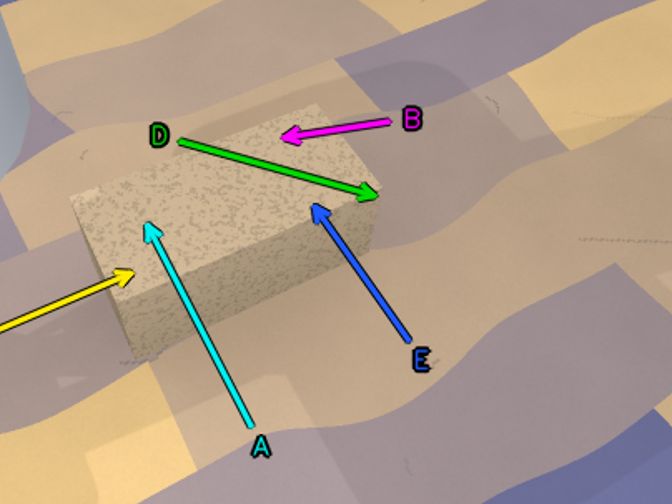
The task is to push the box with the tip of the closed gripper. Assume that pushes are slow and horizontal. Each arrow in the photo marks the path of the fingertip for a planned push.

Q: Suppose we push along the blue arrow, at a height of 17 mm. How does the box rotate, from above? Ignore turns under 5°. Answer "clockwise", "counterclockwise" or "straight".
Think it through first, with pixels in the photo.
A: The push goes from [408, 340] to [314, 206].
In the photo, it goes mostly up.
The center of mass is at [229, 226]. Projected to the push's height, it's at [229, 219].
The push's line passes right of the center of mass.
Pushing up, right of the center of mass, turns it counterclockwise.
Answer: counterclockwise
